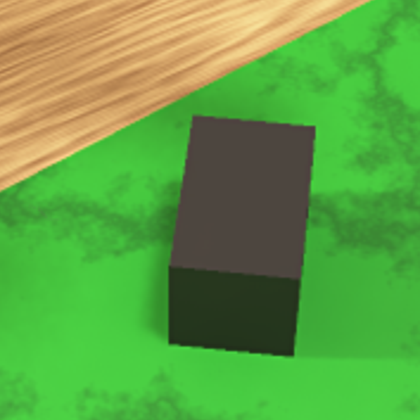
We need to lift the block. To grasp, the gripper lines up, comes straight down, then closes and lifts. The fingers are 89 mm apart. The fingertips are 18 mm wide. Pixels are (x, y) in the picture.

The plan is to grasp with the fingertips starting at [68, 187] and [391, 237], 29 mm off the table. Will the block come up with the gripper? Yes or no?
Yes
